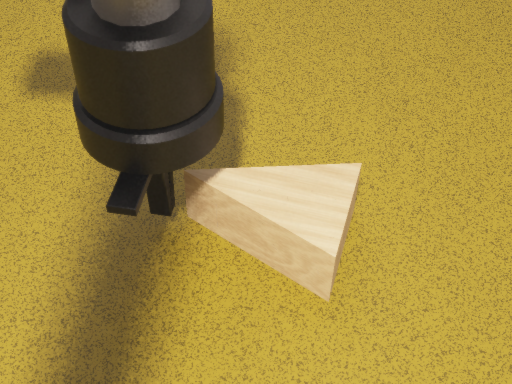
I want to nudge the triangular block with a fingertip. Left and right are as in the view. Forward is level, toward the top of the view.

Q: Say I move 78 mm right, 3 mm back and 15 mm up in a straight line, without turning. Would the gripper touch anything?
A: Yes.
